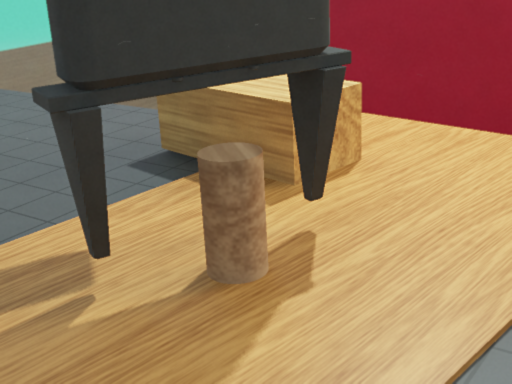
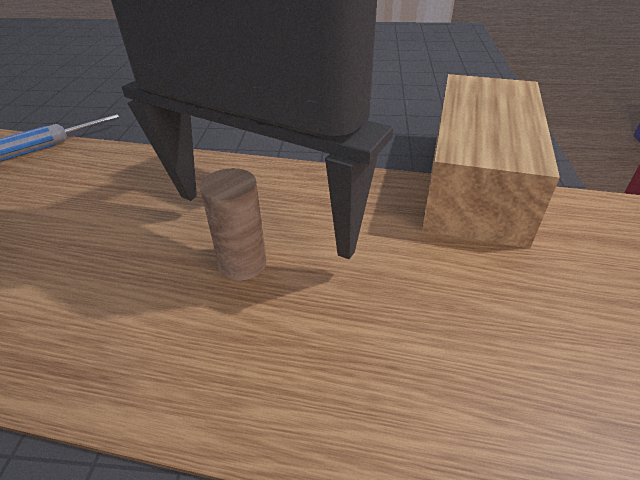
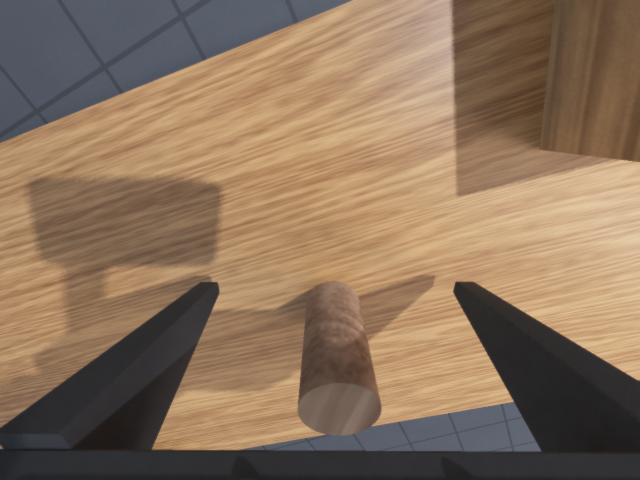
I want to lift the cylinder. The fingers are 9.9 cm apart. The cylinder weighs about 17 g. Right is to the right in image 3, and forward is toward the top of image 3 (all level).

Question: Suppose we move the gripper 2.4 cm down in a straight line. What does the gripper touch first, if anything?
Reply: The table
